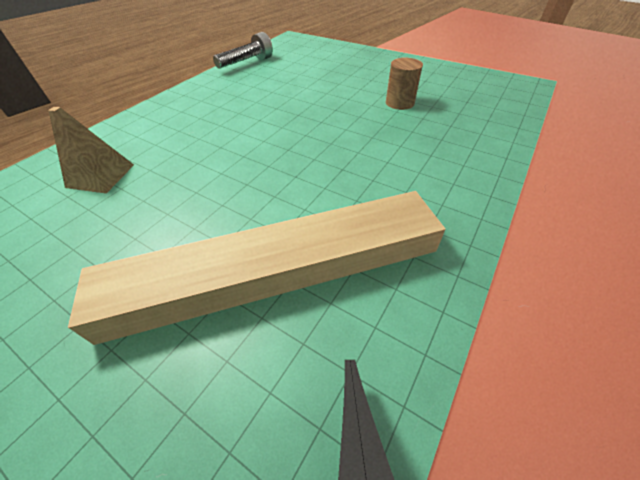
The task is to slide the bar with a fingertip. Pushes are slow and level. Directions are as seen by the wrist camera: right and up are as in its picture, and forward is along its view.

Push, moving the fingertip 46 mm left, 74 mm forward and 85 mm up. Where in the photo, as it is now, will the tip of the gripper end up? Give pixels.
(274, 205)

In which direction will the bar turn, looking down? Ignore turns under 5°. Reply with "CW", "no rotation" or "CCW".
CCW

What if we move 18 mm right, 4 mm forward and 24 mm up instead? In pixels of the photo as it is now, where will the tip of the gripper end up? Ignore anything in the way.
(386, 315)

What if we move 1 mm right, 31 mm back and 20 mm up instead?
(359, 349)
